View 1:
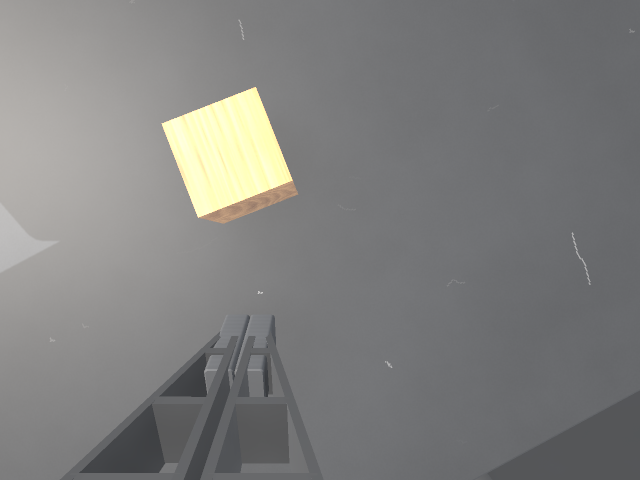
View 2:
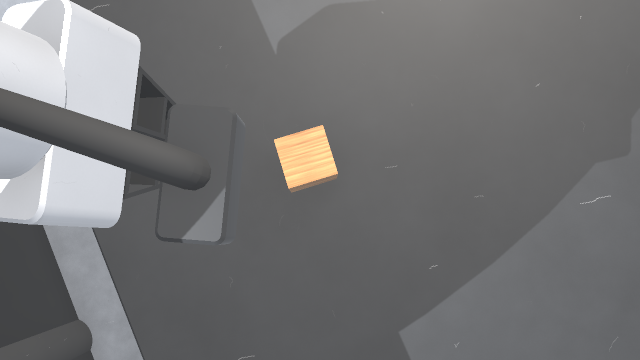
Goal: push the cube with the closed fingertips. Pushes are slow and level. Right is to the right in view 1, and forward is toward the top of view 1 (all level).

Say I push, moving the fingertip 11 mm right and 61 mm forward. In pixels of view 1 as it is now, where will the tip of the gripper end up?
(278, 183)

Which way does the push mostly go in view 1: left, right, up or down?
up

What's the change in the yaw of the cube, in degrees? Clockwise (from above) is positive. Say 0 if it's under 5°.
-21

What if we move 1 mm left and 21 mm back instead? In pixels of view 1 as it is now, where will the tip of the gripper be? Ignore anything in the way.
(249, 382)

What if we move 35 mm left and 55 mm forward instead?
(167, 199)

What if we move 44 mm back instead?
(251, 438)

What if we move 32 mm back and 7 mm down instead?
(254, 402)
